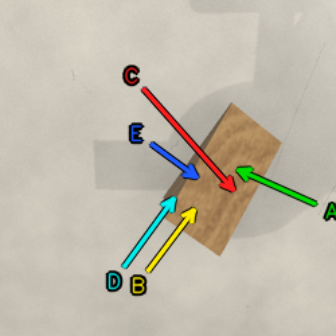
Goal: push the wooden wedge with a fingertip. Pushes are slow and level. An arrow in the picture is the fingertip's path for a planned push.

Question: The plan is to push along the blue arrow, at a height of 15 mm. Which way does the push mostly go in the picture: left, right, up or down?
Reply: right

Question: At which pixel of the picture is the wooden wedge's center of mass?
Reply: [213, 189]

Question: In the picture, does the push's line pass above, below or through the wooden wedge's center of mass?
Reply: Through it

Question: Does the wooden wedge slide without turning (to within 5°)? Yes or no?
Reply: Yes
